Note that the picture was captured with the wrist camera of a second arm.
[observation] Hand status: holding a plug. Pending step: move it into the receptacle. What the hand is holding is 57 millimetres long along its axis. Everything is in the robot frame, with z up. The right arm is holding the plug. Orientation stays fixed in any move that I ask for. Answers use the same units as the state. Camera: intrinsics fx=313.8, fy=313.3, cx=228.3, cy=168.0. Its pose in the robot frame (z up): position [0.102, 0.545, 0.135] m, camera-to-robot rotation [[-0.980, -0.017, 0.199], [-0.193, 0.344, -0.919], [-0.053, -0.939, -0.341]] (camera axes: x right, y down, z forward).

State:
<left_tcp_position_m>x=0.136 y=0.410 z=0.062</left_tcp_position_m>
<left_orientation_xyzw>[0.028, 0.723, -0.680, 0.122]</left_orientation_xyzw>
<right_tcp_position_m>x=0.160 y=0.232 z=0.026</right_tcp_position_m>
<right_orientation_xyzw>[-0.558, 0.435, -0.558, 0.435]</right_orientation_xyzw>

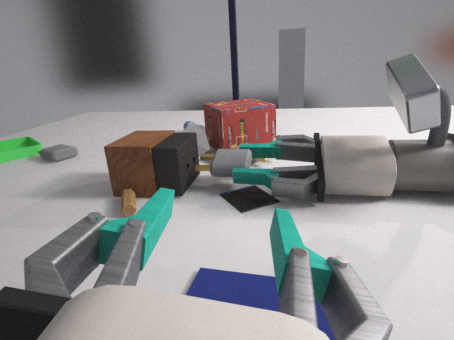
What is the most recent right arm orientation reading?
[-0.558, 0.435, -0.558, 0.435]
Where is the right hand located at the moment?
x=0.160 y=0.232 z=0.026
